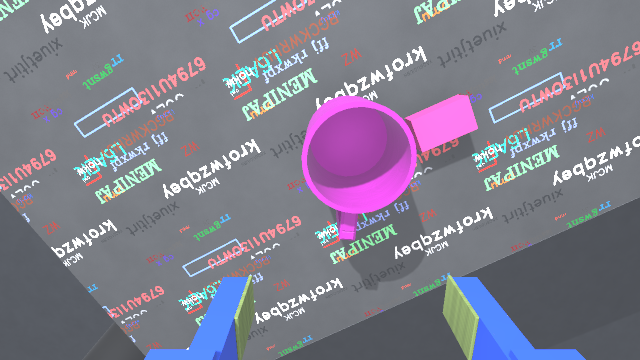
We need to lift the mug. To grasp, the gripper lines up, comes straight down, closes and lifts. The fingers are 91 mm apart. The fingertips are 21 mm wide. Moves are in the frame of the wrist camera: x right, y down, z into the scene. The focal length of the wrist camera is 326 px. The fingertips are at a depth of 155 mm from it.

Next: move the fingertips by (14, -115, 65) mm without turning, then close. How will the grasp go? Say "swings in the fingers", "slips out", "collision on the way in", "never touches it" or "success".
slips out
